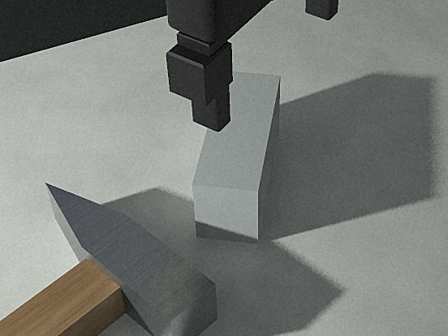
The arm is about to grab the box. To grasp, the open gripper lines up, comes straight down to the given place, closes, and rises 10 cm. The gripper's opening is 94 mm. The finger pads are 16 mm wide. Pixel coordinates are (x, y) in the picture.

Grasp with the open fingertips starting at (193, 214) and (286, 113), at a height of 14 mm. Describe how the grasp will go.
A finger hits the box on the way in.
